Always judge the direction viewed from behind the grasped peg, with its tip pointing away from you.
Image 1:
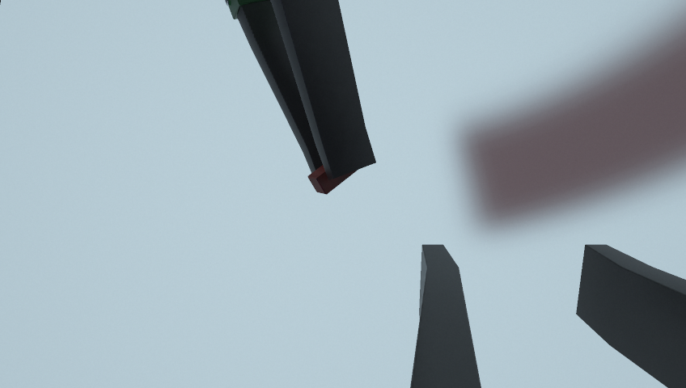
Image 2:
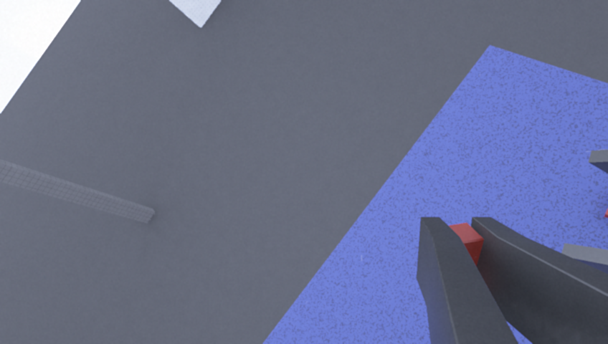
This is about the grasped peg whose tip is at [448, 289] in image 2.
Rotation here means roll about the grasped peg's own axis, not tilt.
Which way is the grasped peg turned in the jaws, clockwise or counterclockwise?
counterclockwise
